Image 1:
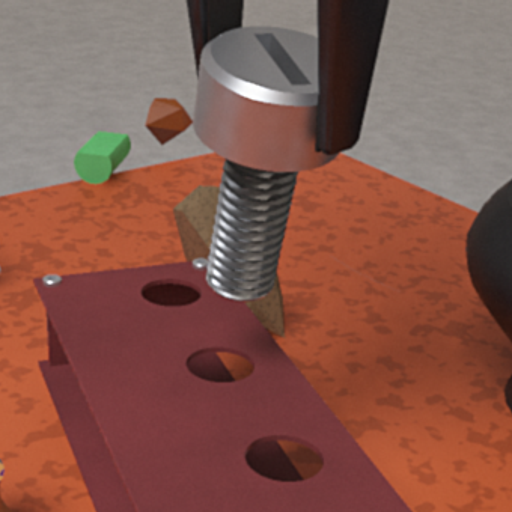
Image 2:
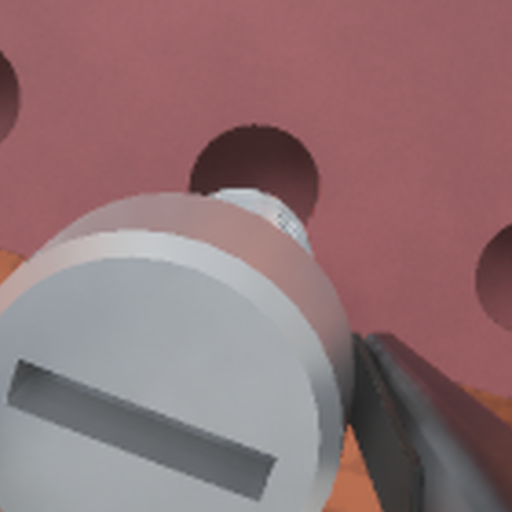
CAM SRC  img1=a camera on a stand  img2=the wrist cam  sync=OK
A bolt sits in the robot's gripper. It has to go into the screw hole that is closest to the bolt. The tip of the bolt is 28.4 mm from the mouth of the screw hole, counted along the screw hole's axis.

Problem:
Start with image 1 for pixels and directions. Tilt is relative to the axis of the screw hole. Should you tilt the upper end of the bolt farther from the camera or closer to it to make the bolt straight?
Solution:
farther
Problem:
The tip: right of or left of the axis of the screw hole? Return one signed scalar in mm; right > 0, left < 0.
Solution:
4.0
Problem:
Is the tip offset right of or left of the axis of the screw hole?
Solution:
Right
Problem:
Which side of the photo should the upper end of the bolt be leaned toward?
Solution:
The left.
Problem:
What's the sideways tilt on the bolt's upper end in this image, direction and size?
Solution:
Right, 5°
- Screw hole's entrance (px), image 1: (220, 364)
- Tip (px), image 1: (239, 281)
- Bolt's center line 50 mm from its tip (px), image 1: (269, 121)
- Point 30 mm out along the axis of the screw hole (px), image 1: (225, 273)
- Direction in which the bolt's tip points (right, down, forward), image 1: [-0.12, 0.71, 0.70]
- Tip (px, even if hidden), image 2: (243, 256)
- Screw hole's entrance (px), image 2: (254, 188)
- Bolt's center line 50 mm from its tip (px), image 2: (173, 373)
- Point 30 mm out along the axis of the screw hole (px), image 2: (269, 243)
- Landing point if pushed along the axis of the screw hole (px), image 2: (232, 202)
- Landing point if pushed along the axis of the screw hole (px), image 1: (233, 367)
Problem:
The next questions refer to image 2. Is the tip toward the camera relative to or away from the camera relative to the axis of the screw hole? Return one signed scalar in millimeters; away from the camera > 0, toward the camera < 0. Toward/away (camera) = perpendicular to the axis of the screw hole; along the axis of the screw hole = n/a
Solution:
1.5
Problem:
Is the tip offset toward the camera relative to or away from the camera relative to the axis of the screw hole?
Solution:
Away
